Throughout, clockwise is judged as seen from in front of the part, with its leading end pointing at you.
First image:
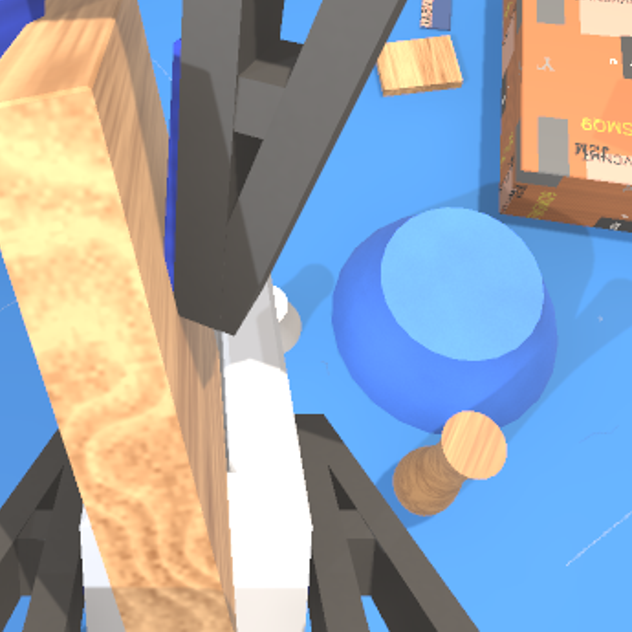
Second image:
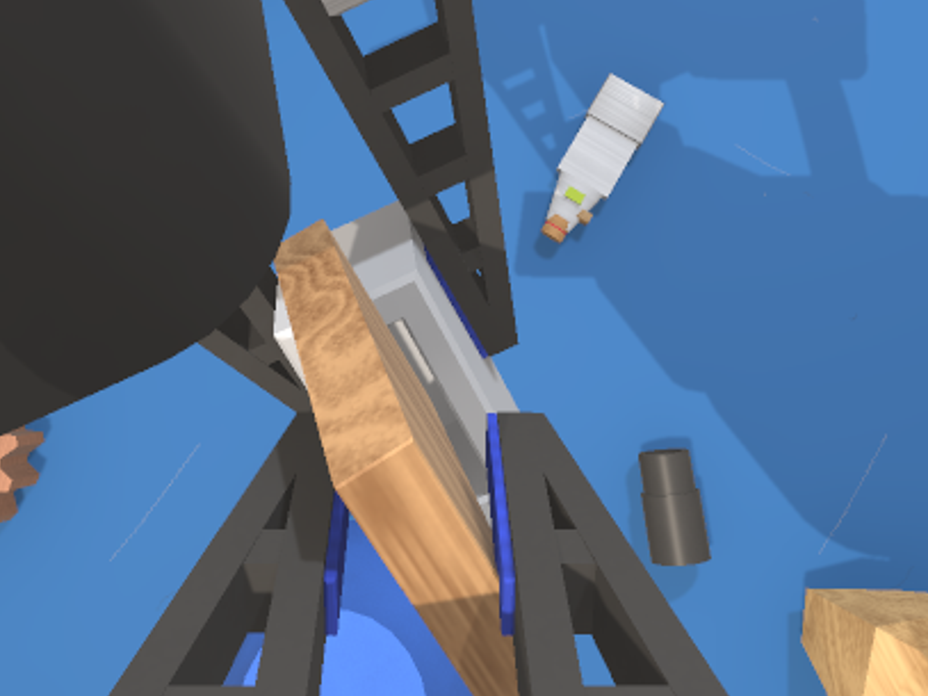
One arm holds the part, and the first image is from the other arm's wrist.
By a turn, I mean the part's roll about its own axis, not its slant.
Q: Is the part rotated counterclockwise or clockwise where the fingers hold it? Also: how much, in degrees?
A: 27° clockwise
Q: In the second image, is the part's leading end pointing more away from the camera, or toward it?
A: away
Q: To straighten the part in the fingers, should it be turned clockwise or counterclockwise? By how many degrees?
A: 27° counterclockwise
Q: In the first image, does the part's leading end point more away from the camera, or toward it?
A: away
